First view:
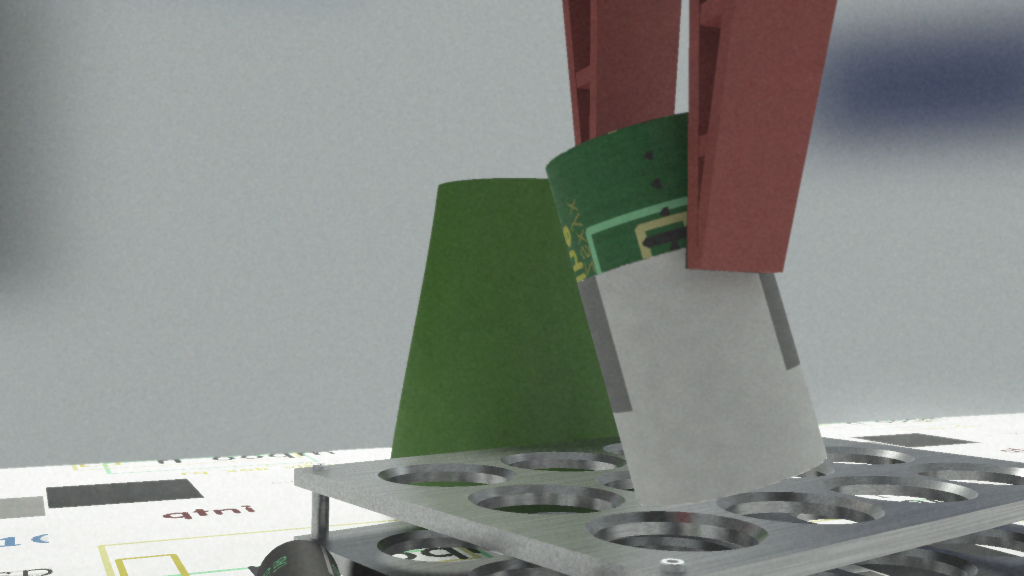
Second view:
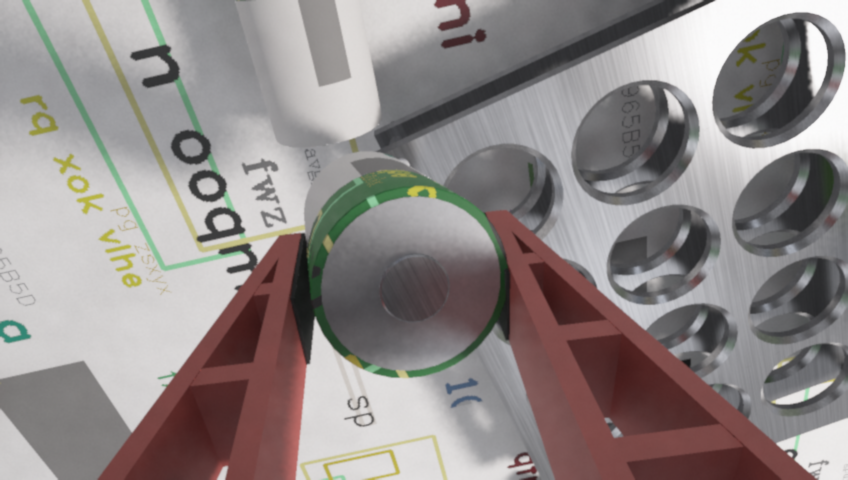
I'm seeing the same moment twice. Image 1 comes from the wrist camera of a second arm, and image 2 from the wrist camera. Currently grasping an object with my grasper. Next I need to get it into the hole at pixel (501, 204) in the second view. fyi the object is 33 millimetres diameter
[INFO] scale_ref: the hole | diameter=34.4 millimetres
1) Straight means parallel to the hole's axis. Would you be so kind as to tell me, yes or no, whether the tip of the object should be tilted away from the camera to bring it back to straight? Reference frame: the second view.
No
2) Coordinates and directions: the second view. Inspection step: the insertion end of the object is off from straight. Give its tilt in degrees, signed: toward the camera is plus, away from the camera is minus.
-12°
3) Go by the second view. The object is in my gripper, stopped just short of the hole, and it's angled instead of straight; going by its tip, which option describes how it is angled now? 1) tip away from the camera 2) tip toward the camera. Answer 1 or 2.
1
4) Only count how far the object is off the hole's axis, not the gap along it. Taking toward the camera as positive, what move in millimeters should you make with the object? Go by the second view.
-17.2 mm
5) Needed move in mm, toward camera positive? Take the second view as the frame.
-17.2 mm
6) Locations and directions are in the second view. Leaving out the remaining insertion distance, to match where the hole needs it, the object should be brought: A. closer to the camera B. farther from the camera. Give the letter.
B
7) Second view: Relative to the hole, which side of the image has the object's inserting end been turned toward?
Left
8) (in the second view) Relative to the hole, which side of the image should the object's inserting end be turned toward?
Right
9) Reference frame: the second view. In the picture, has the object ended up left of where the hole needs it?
Yes
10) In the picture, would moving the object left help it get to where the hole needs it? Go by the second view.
No
